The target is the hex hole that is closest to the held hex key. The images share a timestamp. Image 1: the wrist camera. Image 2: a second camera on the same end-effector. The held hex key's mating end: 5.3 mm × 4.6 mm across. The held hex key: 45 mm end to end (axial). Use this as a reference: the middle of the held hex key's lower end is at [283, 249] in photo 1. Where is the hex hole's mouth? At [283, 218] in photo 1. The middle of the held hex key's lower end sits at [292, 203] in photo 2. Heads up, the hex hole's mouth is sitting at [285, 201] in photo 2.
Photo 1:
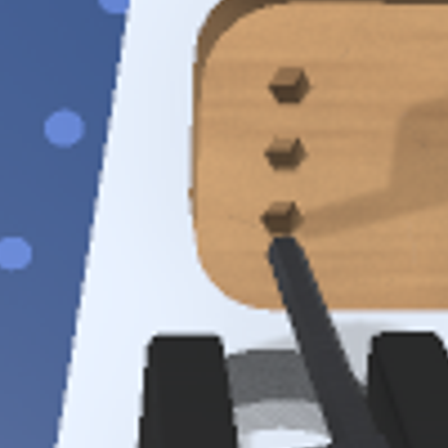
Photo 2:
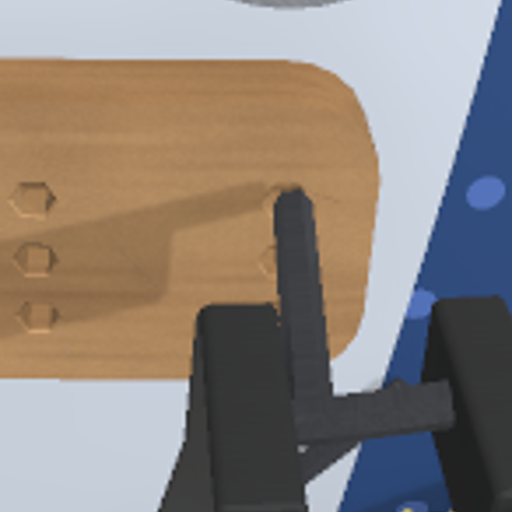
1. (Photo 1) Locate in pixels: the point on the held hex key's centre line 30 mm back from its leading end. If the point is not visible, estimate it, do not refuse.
[336, 389]
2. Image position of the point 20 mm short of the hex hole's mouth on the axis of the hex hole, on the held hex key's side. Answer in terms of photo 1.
[306, 296]
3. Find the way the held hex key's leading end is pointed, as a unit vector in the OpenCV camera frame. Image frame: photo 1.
[-0.10, -0.30, 0.95]
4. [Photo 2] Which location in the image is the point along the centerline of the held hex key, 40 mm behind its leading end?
[309, 408]
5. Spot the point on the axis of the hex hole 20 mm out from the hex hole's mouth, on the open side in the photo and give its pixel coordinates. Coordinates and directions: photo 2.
[301, 295]
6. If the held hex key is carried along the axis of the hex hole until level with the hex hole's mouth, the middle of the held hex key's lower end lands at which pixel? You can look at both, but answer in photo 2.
[289, 186]
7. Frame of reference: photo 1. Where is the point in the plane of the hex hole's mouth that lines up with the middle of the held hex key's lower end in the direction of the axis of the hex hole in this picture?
[279, 234]
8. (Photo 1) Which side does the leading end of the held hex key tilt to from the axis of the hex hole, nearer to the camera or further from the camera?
nearer
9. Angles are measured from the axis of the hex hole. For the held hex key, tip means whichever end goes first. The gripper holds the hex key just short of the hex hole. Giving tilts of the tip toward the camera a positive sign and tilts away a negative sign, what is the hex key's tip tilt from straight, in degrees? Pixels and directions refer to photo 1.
+2.9°
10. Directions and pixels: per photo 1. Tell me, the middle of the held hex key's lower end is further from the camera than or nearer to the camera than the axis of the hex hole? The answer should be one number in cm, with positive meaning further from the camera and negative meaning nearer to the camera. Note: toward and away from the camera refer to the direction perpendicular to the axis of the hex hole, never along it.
0.23
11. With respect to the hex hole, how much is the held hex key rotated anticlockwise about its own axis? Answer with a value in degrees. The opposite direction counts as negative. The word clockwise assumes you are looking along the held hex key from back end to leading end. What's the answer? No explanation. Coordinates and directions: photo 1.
9.7
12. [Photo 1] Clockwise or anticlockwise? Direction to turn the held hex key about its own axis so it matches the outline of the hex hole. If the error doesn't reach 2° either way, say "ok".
clockwise
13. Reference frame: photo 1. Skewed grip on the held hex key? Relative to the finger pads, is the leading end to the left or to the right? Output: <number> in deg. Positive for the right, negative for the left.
-3.3
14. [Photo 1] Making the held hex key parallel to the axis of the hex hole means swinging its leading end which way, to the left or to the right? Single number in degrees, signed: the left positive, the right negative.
-2.6
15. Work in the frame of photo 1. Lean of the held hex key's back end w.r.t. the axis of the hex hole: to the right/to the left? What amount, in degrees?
right, 2.6°
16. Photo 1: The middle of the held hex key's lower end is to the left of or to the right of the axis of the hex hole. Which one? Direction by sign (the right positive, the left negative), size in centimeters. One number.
-0.12
